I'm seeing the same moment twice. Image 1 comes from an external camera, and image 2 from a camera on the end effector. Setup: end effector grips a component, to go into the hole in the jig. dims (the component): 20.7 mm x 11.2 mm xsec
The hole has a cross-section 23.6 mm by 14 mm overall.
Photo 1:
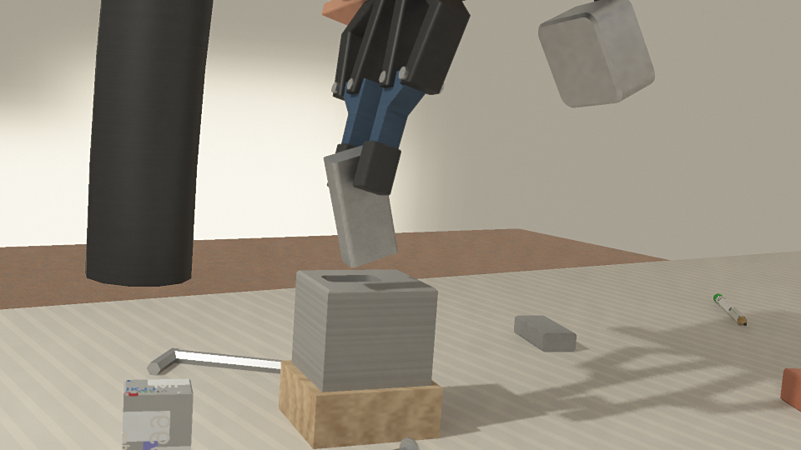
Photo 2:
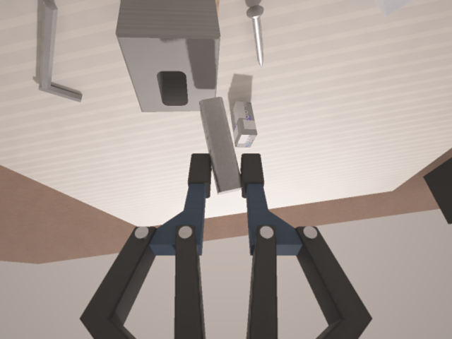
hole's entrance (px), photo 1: (351, 278)
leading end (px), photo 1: (370, 255)
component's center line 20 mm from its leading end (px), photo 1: (361, 208)
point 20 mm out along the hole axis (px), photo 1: (354, 230)
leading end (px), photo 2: (210, 107)
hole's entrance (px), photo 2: (173, 89)
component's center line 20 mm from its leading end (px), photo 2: (219, 145)
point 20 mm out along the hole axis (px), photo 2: (173, 120)
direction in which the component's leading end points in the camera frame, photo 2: [-0.22, -0.96, 0.15]
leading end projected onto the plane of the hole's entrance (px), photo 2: (209, 89)
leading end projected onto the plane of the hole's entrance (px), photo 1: (368, 287)
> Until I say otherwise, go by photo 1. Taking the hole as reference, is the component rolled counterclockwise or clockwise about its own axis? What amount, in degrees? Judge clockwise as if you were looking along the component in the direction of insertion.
4° counterclockwise
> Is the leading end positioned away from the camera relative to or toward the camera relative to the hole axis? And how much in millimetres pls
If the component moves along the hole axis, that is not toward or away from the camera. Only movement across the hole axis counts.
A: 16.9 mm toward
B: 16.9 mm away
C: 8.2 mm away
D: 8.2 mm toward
A
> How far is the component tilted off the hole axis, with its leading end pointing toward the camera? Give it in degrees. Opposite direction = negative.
-14
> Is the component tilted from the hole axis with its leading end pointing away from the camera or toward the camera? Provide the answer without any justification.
away
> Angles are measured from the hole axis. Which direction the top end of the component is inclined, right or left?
It is inclined to the left.
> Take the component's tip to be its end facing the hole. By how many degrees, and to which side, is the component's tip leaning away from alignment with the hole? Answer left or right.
13 degrees, right
